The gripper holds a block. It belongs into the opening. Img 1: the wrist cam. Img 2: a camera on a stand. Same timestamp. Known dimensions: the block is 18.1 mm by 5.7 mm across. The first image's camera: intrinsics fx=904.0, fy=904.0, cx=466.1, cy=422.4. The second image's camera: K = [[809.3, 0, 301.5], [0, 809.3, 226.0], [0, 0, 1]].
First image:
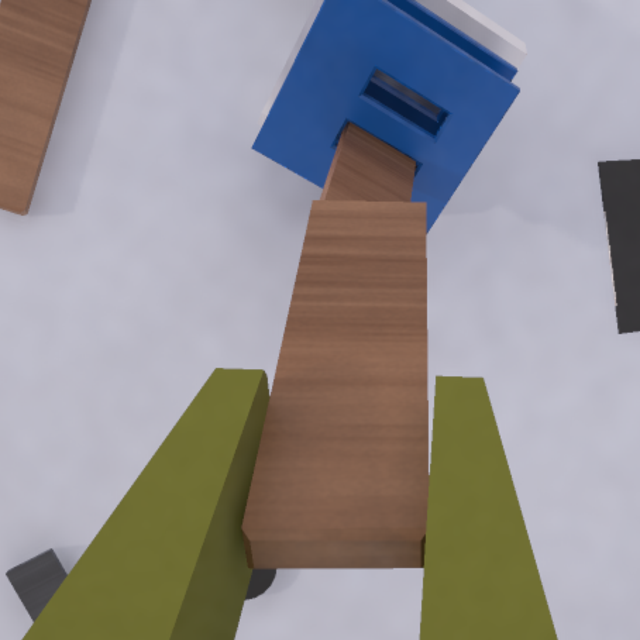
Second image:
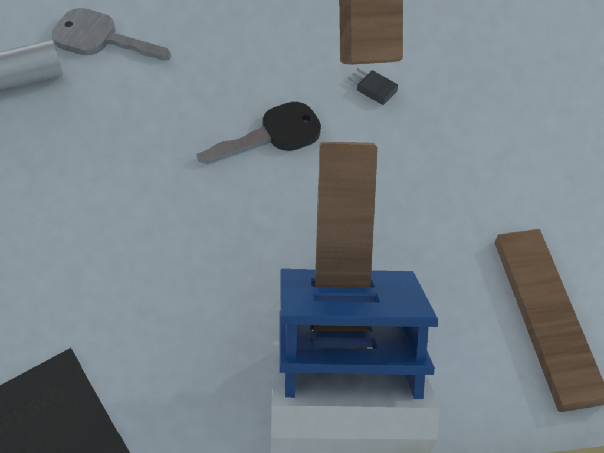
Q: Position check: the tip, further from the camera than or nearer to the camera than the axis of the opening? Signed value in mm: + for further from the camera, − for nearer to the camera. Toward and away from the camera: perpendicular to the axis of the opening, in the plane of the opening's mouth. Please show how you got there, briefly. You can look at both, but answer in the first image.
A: The first image: tip at (370, 215), opening at (406, 105)
The second image: tip at (371, 62), opening at (345, 297)
Let g be the gap along the axis, d the offset away from the first image's camera, and s the offset to the right in the first image
s ≈ -2.5 mm
In the first image it looks 17.8 mm out along the axis: 0.31 g + 0.95 d + 0.02 s = 17.8
In the second image it looks 67.3 mm out along the axis: 0.94 g + 0.31 d - 0.14 s = 67.3
Solving: g = 72.9 mm, d = -5.0 mm
So: -5.0

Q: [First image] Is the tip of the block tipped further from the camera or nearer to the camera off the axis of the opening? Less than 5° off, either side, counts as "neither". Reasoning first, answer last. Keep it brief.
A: Tip at (370, 215)
50 mm back along its center line: (351, 401)
If it were straight, that would be at (331, 392)
The difference has a component of 5.0 px further from the camera
At about 6.78 px/mm, that's 5.0 / 6.78 = 0.7 mm
Its rear end leans asin(0.7 / 50) = 1° that way, so its tip points nearer to the camera
So: neither

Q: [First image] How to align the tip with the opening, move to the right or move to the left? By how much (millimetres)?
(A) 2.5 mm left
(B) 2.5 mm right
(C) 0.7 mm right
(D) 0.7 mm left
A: B

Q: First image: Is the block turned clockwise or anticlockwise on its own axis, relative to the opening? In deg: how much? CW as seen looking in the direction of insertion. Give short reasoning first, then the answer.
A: Across its tip, its midline runs from (319, 214) to (420, 216)
Matched to the opening, that would run from (324, 190) to (414, 238)
So it's rolled about 30° anticlockwise
So: 30° anticlockwise

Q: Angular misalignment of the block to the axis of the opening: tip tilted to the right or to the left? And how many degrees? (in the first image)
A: 3° left

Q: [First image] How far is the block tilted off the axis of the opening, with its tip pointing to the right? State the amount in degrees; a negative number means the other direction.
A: -3

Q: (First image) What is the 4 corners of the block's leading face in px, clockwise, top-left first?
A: (318, 202), (421, 204), (420, 227), (320, 225)

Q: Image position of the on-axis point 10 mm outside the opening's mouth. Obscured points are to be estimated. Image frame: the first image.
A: (403, 120)

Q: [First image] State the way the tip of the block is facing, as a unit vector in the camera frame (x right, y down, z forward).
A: [-0.04, -0.62, 0.78]

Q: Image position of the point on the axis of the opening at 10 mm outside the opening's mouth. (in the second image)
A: (347, 267)

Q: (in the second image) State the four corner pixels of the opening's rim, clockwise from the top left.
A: (314, 293), (375, 294), (377, 301), (315, 300)

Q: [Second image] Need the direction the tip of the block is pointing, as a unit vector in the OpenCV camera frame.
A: [0.02, 0.97, 0.26]

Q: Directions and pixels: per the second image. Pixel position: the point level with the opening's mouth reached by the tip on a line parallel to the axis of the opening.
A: (359, 302)

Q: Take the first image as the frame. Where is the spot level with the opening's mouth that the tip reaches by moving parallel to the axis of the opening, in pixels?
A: (399, 80)

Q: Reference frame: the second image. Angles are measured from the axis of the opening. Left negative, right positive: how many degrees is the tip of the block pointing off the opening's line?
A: 3°
